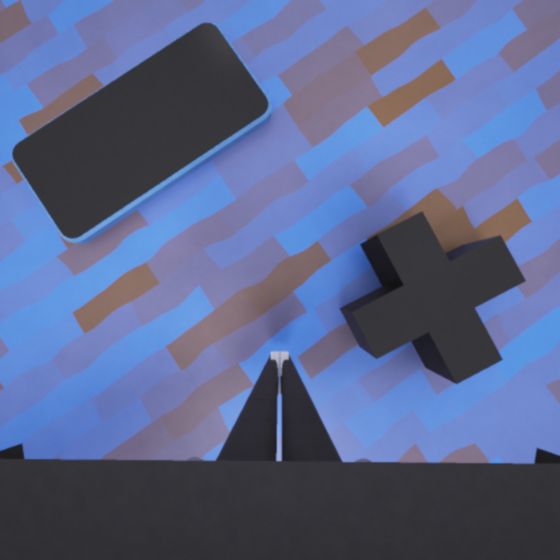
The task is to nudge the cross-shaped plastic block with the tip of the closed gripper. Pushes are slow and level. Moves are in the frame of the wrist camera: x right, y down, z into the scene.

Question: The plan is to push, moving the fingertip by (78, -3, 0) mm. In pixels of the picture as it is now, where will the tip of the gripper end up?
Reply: (415, 353)

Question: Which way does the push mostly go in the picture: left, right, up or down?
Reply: right

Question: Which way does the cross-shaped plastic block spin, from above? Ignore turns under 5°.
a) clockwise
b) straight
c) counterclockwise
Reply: c

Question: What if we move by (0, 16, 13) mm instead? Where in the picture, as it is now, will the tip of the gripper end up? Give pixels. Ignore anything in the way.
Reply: (279, 379)
